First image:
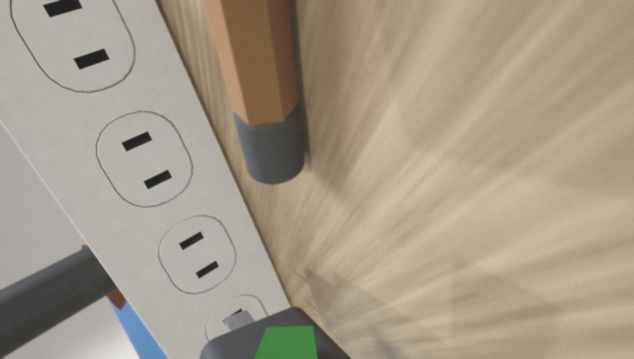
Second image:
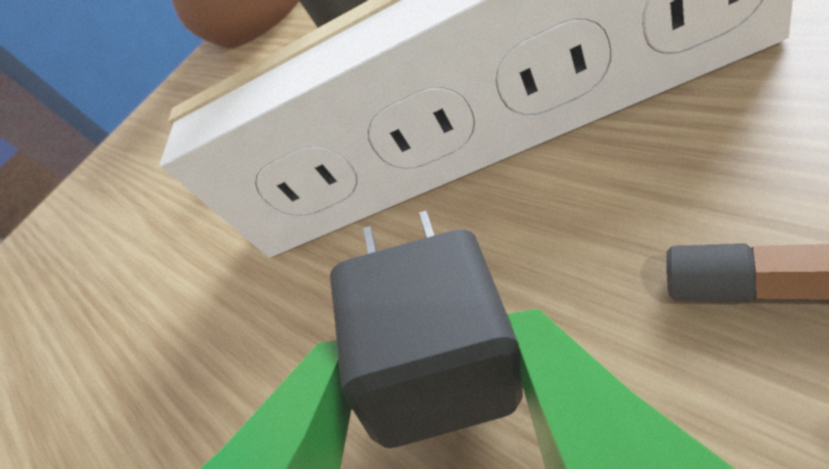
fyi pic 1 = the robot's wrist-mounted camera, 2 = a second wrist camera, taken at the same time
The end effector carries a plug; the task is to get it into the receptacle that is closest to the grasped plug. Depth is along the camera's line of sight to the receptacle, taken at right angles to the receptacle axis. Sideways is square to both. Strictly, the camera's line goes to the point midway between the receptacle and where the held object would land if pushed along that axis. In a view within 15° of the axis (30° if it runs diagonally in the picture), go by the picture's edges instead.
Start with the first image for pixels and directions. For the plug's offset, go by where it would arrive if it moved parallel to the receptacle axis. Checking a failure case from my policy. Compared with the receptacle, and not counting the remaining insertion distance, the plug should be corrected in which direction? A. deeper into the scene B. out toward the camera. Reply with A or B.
B

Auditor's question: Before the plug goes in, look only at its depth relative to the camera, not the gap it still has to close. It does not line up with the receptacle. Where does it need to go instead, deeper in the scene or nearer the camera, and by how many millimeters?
Nearer the camera, 8.6 mm

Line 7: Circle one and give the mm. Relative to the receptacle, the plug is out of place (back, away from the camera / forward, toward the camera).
Back, away from the camera, 8.6 mm

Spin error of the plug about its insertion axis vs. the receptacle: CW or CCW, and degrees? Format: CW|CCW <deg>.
CW 16

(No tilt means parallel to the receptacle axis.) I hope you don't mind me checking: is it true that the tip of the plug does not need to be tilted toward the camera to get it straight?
No

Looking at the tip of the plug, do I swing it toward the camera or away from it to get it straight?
Toward

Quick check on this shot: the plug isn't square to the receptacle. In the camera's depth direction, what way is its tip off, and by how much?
Away from the camera, 6°
